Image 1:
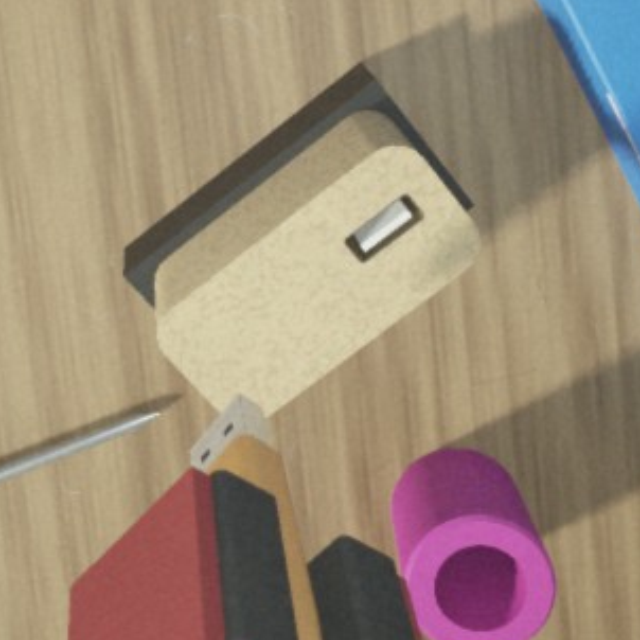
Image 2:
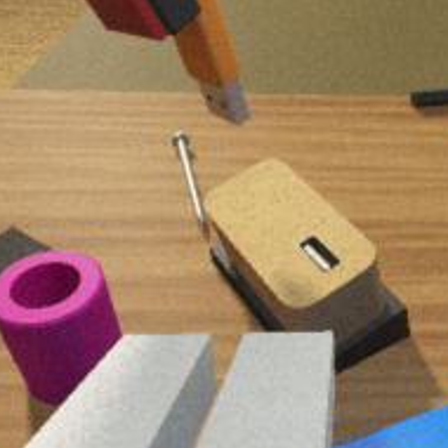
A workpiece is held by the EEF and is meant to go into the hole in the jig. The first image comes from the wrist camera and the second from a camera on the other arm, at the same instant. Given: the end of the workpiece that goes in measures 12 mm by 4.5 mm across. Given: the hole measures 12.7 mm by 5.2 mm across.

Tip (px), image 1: (226, 428)
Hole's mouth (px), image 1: (383, 228)
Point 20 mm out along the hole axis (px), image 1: (414, 279)
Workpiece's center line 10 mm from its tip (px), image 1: (231, 468)
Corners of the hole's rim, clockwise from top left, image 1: (343, 241), (405, 193), (424, 216), (362, 263)
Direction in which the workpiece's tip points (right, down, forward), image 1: [-0.08, -0.32, 0.95]
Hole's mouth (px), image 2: (319, 253)
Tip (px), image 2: (230, 115)
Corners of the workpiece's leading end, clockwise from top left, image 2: (209, 112), (221, 103), (251, 117), (238, 127)
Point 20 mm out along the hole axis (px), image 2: (302, 196)
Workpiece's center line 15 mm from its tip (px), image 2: (210, 63)
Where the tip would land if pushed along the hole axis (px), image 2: (255, 182)
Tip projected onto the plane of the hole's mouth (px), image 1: (214, 349)
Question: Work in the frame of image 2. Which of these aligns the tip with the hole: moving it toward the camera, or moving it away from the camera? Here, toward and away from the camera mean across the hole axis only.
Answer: Toward
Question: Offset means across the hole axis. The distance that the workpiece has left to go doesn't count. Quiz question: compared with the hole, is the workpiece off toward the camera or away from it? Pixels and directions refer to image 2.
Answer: Away from it
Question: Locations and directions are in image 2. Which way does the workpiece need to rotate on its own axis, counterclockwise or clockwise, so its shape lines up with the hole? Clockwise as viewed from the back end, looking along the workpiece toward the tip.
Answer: Clockwise
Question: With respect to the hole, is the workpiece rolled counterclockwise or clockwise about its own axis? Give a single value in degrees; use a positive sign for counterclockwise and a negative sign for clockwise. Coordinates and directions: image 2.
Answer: 13
